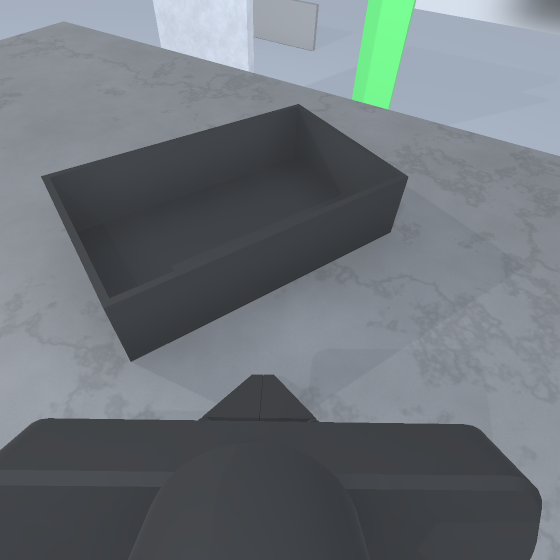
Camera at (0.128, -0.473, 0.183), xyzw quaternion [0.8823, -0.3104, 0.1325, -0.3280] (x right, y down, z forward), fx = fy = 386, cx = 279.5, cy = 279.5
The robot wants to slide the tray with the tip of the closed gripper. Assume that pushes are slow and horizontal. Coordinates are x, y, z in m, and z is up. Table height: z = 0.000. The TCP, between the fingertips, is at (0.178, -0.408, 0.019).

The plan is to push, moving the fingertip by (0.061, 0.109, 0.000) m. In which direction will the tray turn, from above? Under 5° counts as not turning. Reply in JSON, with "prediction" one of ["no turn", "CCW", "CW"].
{"prediction": "no turn"}
